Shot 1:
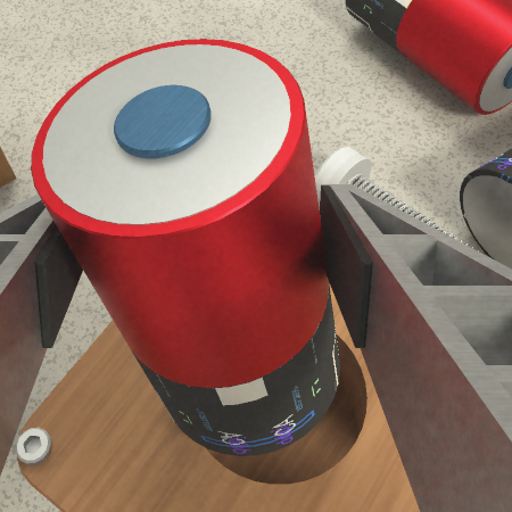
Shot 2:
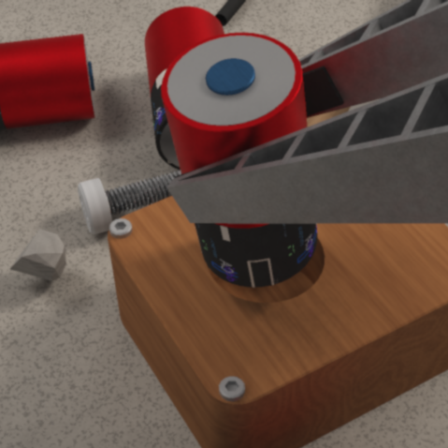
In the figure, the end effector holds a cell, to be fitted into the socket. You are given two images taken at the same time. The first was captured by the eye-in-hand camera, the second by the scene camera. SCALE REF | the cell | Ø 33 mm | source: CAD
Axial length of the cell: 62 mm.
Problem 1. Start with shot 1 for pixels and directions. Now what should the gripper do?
Swing the cell's top 6° to the right and 5° toward the viewer, pivoting on its tip. Shift the cell 5 mm to the right. Then push it straight in.
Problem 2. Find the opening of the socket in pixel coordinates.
[275, 391]
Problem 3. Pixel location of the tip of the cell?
[248, 367]
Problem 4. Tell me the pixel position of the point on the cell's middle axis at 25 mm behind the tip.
[222, 292]
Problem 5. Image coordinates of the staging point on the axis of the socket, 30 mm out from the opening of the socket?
[273, 322]
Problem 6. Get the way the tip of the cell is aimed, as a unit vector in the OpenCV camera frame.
[0.21, 0.64, 0.74]
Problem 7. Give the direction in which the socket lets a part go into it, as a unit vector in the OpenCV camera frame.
[0.10, 0.58, 0.81]
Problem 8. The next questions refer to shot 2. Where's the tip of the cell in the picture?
[258, 240]
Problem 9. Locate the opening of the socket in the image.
[265, 256]
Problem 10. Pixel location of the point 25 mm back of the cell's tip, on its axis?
[248, 181]
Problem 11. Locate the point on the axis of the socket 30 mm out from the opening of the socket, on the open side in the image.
[267, 183]
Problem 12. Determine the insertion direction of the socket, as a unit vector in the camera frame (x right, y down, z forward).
[0.03, 0.65, 0.76]
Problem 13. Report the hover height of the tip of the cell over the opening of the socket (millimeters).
12
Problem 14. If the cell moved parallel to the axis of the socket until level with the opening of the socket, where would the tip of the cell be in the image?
[258, 267]
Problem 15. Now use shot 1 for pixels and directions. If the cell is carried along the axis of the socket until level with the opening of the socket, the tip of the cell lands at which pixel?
[251, 391]
